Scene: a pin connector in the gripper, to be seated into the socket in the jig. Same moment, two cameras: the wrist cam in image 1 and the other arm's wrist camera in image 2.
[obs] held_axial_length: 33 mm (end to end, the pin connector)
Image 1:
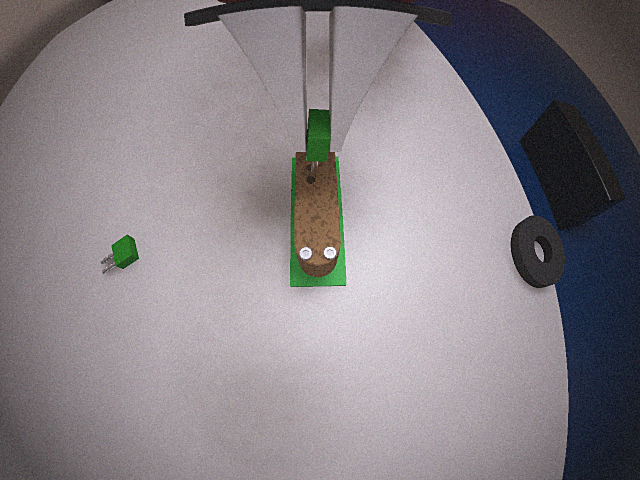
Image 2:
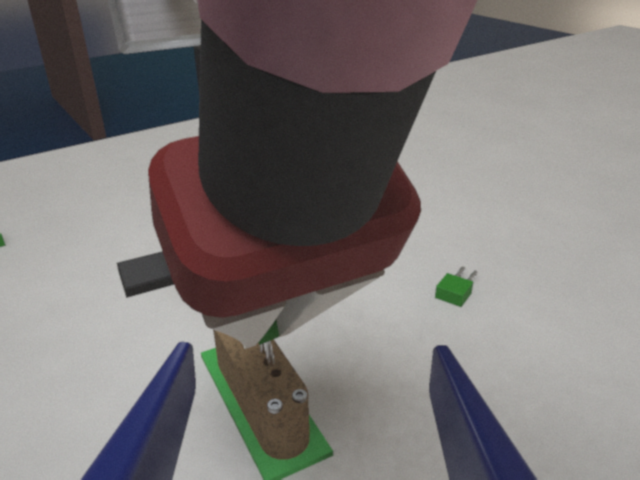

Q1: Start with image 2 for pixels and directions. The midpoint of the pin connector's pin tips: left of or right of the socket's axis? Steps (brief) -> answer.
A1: Tip at [267, 357], socket at [272, 366]
Gap along the axis ≈ 6.5 mm
Pushed straight in, it lands at [268, 368]
Its miss has a component of 3.5 px left
Scale that way ≈ 2.28 px/mm
Offset = 3.5 / 2.28 = 1.5 mm
Answer: left
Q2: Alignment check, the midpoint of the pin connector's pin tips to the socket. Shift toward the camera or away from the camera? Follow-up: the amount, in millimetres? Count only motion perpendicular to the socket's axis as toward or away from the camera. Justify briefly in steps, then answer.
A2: Image 2: tip at [267, 357], socket at [272, 366]
Image 1: tip at [313, 166], socket at [310, 173]
Let g be the gap along the axis, d the offset away from image 2's camera, and s the offset to the right in image 2
s ≈ -1.5 mm
In image 2 it looks 4.3 mm out along the axis: 0.72 g + 0.69 d = 4.3
In image 1 it looks 3.6 mm out along the axis: 0.56 g - 0.77 d + 0.31 s = 3.6
Solving: g = 6.5 mm, d = -0.6 mm
Answer: 0.6 mm away
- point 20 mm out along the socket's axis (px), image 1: [309, 149]
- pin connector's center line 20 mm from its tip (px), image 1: [316, 141]
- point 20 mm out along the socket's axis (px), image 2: [269, 332]
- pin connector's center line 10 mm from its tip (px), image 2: [264, 340]
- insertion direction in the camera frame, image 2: [0.01, 0.85, 0.53]
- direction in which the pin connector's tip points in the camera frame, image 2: [0.10, 0.83, 0.54]
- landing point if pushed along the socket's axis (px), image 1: [313, 172]
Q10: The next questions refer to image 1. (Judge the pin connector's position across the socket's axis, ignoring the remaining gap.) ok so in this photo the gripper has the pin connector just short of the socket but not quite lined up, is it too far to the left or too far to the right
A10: too far to the right
